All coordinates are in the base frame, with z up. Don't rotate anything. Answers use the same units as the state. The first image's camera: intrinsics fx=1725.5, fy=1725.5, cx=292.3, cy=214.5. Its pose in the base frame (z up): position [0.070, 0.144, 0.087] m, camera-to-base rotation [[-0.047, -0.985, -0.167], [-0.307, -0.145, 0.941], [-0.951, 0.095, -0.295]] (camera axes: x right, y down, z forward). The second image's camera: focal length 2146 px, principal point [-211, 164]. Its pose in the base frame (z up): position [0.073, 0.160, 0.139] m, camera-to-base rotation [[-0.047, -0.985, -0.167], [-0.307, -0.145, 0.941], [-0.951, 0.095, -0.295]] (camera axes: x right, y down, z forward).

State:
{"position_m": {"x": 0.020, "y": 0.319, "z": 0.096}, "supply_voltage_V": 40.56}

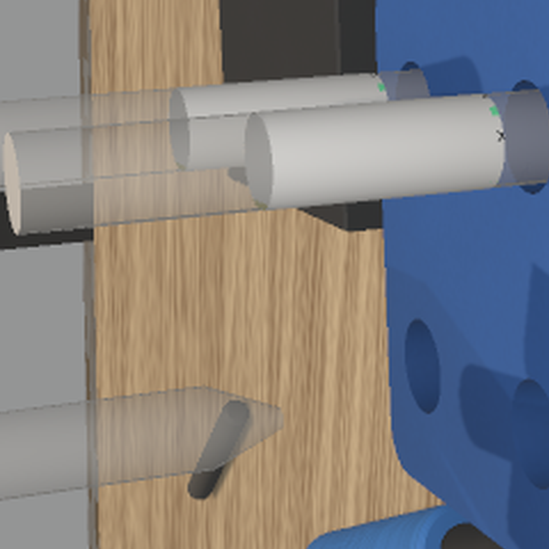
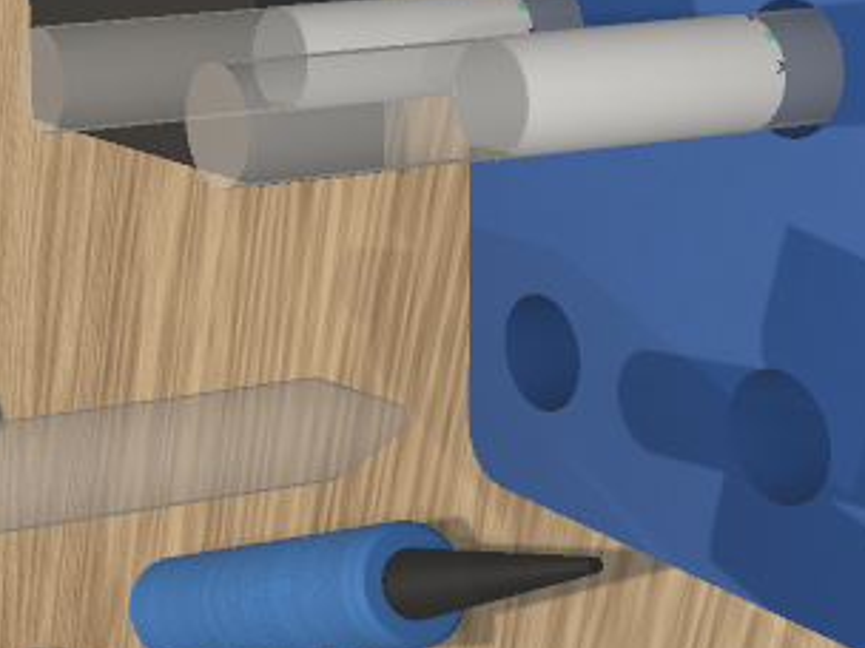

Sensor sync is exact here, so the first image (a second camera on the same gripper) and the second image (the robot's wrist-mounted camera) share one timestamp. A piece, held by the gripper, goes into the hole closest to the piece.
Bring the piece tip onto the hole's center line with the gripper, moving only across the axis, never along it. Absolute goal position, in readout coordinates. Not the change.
{"x": 0.022, "y": 0.326, "z": 0.096}
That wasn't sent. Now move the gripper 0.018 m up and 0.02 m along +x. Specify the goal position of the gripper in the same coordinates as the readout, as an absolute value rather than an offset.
{"x": 0.040, "y": 0.319, "z": 0.114}
